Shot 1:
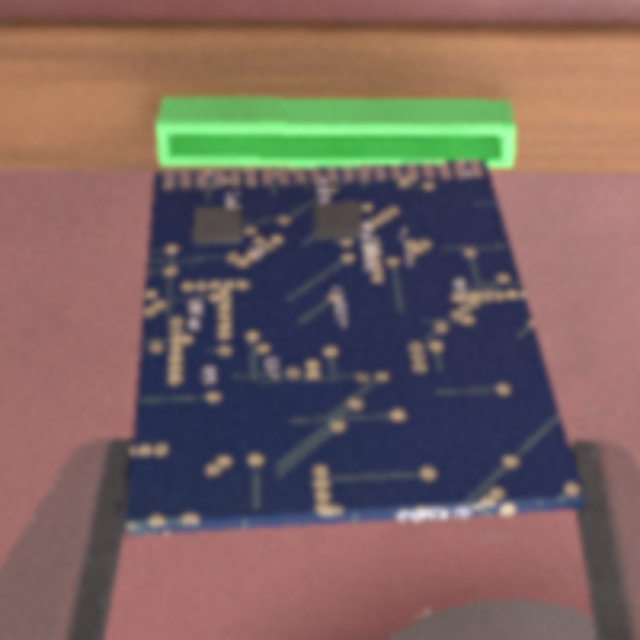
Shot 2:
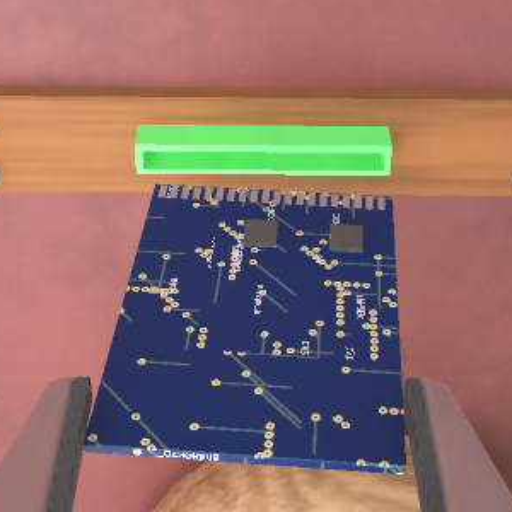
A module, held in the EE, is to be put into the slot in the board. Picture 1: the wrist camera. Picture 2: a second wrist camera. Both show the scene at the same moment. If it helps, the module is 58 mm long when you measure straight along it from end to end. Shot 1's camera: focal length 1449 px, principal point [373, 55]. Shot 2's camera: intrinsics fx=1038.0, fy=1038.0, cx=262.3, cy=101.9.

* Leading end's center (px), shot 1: [321, 169]
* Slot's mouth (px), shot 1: [336, 146]
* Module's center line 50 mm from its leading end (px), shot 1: [351, 456]
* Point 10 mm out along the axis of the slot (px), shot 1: [334, 189]
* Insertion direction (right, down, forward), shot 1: [-0.01, -0.48, 0.88]
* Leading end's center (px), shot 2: [273, 193]
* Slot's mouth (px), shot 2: [263, 161]
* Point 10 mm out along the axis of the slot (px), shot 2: [263, 194]
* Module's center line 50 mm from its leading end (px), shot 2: [248, 413]
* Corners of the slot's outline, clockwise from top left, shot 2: [141, 151], [385, 153], [383, 171], [142, 169]
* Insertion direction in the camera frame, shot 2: [-0.01, -0.52, 0.85]
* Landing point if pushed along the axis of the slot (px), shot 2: [272, 167]
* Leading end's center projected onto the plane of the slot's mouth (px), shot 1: [323, 137]

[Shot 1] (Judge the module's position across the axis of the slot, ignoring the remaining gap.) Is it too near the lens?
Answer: Yes

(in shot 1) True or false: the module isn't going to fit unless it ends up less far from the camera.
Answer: False

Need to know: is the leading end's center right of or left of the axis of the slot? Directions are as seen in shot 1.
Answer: Left

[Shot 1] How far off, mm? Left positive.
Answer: 1.7 mm

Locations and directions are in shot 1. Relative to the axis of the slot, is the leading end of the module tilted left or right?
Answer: Left

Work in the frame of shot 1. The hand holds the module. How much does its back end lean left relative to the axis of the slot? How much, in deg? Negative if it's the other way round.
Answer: -4.7

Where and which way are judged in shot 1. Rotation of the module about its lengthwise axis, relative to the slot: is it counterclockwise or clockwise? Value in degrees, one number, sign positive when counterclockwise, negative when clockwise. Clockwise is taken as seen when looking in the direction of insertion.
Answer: 0.0

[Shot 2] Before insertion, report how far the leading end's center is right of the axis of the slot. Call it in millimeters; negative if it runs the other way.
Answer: 1.7

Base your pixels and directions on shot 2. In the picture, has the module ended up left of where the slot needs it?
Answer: No
